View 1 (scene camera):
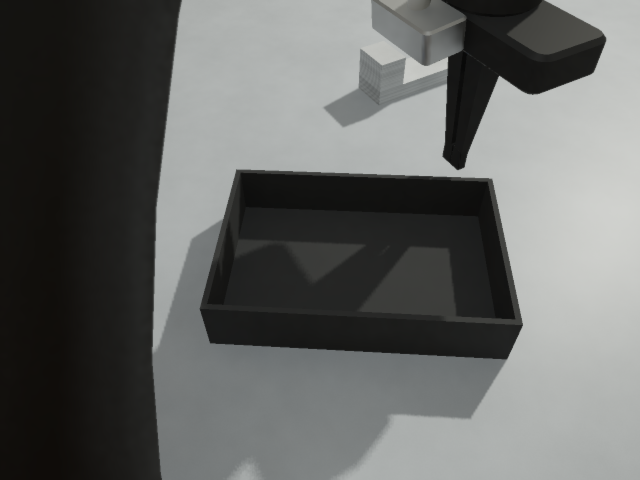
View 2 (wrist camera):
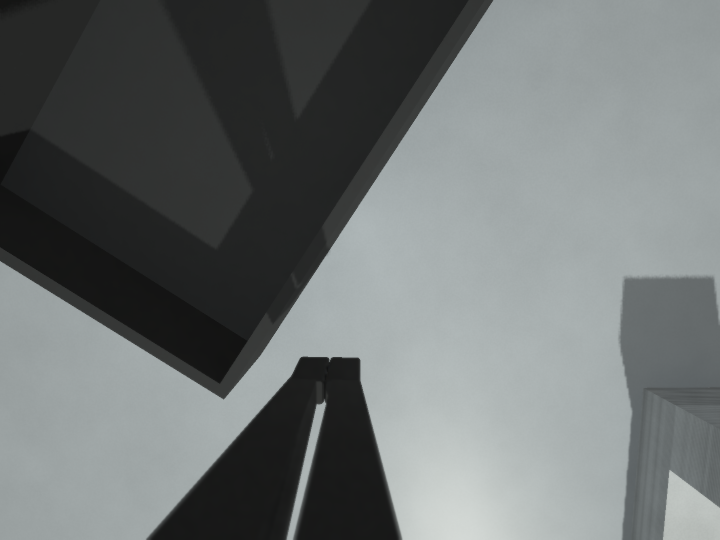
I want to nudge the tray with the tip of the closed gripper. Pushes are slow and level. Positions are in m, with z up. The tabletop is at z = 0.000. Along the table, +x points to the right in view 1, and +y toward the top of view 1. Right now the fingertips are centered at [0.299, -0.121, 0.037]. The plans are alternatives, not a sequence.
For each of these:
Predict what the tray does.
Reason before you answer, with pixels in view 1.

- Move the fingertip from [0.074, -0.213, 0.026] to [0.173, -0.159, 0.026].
Center of mass: [359, 262]
Path: [163, 257] to [300, 204]
Looking along the push, its line passes 0.065 m left of the center of mass.
Pushing on the left turns it clockwise.
Answer: It slides, and turns clockwise by about 20° (seen from above).

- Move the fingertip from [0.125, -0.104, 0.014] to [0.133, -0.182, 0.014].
Center of mass: [359, 262]
Path: [248, 172] to [249, 237]
Looking along the push, its line passes 0.082 m right of the center of mass.
Pushing on the right turns it counterclockwise.
Answer: It slides, and turns counterclockwise by about 20° (seen from above).

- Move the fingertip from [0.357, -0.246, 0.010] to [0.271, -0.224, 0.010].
Center of mass: [359, 262]
Path: [558, 305] to [431, 281]
Looking along the push, its line passes 0.002 m left of the center of mass.
That leaves almost no lever to turn it.
Answer: It slides along with almost no turn.

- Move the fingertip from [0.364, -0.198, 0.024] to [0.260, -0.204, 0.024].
Center of mass: [359, 262]
Path: [554, 241] to [416, 248]
Looking along the push, its line passes 0.002 m right of the center of mass.
That leaves almost no lever to turn it.
Answer: It slides along with almost no turn.

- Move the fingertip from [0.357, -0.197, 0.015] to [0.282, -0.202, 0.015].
Center of mass: [359, 262]
Path: [541, 248] to [443, 253]
Looking along the push, its line passes 0.003 m right of the center of mass.
That leaves almost no lever to turn it.
Answer: It slides along with almost no turn.

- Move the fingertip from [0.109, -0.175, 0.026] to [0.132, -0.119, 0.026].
Center of mass: [359, 262]
Path: [217, 220] to [253, 173]
Looking along the push, its line passes 0.113 m left of the center of mass.
Pushing on the left turns it clockwise.
Answer: It slides, and turns clockwise by about 10° (seen from above).

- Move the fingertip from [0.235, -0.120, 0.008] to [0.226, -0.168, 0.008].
Center of mass: [359, 262]
Path: [373, 188] to [366, 228]
The line of the push goes through the center of mass.
That leaves almost no lever to turn it.
Answer: It slides along with almost no turn.

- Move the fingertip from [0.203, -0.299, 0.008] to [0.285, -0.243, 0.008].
Center of mass: [359, 262]
Path: [342, 375] to [454, 303]
Looking along the push, its line passes 0.066 m right of the center of mass.
Pushing on the right turns it counterclockwise.
Answer: It slides, and turns counterclockwise by about 25° (seen from above).
